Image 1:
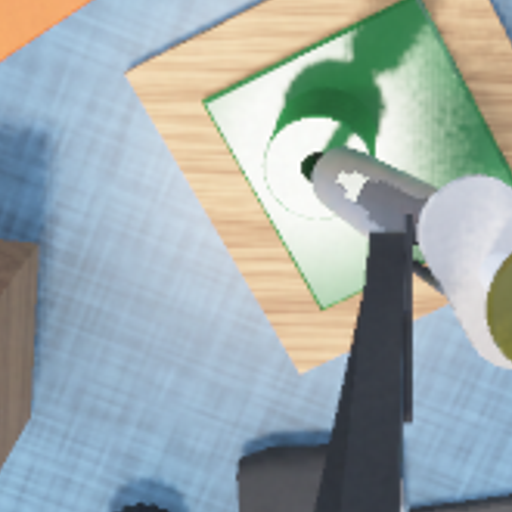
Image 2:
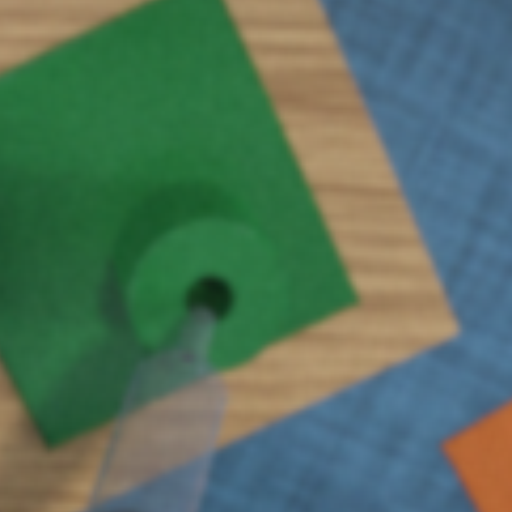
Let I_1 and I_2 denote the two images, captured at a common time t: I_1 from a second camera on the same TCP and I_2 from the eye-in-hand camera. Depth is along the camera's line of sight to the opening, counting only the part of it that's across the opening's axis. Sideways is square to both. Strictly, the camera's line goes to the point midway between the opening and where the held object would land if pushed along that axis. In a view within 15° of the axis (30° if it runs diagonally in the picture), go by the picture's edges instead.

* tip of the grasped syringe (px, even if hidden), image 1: (323, 167)
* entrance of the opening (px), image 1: (317, 168)
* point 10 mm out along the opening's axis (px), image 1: (312, 190)
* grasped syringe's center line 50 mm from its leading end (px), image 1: (406, 217)
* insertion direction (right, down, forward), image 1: [0.00, -0.22, 0.98]
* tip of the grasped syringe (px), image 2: (201, 318)
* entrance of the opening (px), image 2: (209, 299)
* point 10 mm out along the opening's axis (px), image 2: (223, 330)
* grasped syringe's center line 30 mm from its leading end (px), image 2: (152, 477)
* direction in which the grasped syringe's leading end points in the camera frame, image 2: [0.28, -0.54, 0.80]
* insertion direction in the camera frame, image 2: [0.00, -0.38, 0.93]
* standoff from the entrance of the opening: 2.8 mm
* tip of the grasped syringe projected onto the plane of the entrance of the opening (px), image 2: (198, 310)
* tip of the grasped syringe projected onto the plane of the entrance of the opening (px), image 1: (325, 161)
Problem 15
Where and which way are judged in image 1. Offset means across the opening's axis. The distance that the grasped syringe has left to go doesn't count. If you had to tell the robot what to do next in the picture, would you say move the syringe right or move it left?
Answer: I'd say move it left.
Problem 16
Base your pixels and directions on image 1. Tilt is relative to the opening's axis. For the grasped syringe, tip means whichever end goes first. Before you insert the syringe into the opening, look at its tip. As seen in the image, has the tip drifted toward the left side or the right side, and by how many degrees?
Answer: The left side, 13 degrees
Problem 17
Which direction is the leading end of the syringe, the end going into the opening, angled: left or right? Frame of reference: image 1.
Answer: left
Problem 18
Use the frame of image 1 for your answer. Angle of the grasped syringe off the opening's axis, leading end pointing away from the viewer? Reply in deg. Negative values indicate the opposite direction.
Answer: 15
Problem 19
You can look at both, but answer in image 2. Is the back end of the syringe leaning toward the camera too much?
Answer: No
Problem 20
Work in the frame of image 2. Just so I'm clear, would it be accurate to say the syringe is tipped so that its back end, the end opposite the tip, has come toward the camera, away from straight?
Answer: No
